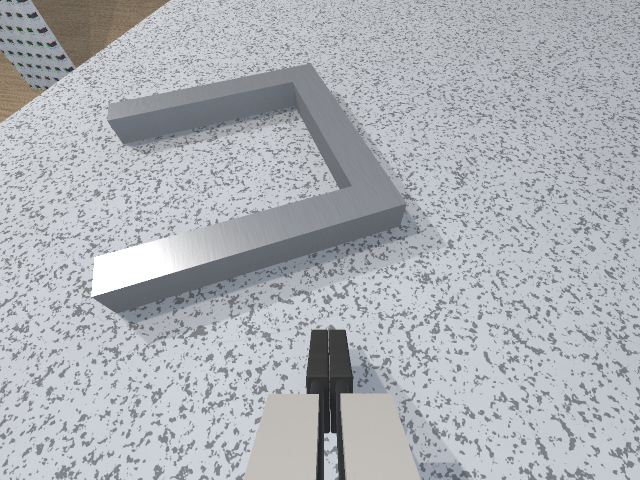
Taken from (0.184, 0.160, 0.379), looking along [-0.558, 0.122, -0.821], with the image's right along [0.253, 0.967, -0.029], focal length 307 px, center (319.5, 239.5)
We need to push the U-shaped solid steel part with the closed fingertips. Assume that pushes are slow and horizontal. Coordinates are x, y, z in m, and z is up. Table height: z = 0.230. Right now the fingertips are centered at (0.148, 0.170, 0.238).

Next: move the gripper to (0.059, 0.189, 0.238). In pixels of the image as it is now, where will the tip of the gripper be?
(320, 199)

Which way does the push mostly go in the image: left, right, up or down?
up

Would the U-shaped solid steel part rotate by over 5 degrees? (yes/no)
yes
